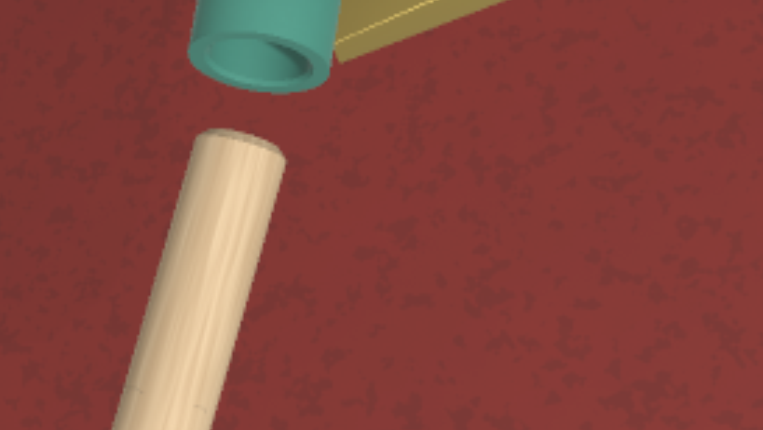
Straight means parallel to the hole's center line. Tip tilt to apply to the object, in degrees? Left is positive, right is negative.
+6°

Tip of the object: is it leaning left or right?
Right.

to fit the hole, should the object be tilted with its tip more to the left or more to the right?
left

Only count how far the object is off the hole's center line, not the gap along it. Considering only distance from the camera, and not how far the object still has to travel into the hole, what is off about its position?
It is too far from the camera

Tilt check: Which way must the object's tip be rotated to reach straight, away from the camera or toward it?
The tip must be rotated 12° away from the camera.

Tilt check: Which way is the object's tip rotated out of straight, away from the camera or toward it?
The tip is rotated 12° toward the camera.

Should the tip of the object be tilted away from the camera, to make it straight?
Yes
